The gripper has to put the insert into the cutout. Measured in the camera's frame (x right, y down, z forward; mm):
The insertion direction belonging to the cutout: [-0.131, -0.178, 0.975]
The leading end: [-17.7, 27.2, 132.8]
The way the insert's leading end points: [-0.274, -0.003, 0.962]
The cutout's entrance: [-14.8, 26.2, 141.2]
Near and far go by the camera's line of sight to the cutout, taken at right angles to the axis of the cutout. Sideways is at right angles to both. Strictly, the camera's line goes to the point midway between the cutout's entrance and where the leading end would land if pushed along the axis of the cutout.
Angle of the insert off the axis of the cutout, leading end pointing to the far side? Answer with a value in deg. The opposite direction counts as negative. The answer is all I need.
+10

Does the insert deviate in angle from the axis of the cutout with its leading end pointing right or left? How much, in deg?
9° left

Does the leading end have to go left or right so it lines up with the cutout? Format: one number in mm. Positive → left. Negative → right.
-3.9

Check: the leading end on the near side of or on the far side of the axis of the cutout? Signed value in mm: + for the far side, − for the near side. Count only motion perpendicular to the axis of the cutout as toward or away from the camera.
-0.6
